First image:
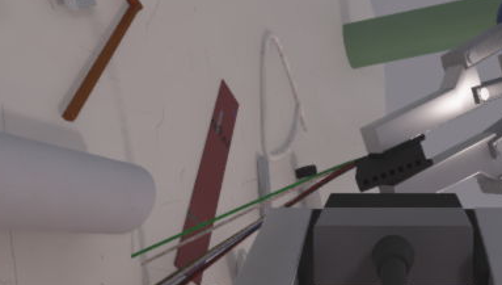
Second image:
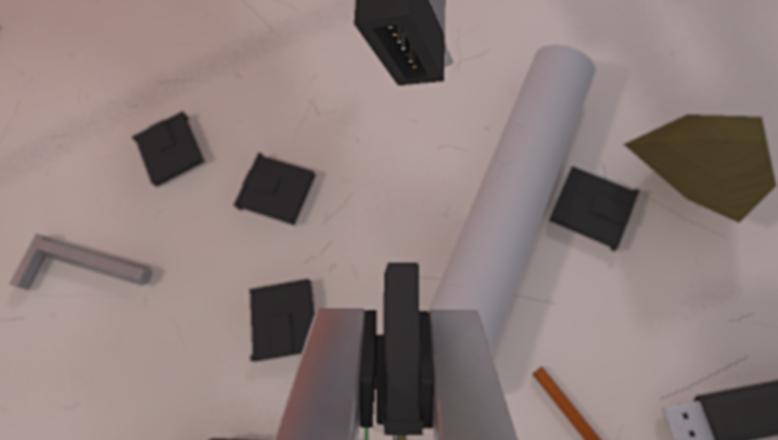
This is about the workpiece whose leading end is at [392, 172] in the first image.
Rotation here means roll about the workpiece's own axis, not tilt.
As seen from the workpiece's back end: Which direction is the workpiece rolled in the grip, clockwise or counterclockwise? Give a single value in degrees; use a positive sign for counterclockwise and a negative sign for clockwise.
-3
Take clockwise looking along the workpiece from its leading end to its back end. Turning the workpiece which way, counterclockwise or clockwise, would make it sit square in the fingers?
clockwise
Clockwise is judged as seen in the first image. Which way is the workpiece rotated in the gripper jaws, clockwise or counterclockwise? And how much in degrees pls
3 degrees counterclockwise
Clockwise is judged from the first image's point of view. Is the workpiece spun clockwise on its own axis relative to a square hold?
no
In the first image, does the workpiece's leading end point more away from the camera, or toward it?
toward
